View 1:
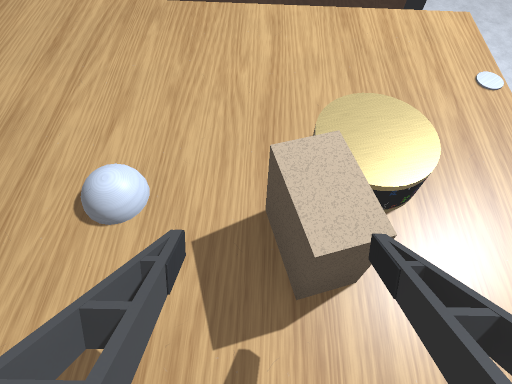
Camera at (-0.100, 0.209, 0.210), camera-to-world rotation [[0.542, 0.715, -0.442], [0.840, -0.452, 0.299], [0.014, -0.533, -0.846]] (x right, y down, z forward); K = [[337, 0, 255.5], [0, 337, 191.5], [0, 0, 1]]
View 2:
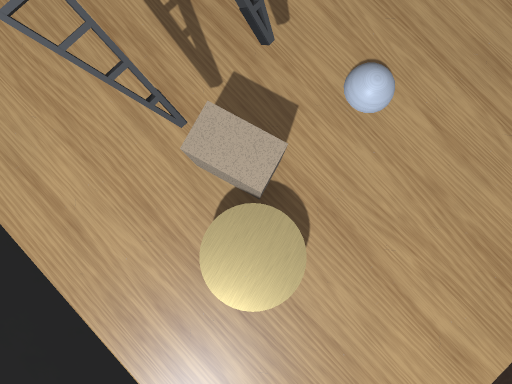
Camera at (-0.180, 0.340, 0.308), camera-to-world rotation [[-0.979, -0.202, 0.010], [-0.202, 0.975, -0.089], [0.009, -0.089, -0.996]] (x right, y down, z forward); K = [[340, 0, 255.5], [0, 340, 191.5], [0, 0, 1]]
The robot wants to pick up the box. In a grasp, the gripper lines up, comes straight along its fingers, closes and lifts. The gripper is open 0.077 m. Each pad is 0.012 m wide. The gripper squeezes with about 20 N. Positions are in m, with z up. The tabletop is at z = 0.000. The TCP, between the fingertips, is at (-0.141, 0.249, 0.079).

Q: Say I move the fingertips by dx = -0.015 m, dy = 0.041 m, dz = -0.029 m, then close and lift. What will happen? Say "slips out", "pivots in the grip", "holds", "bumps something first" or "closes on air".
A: holds
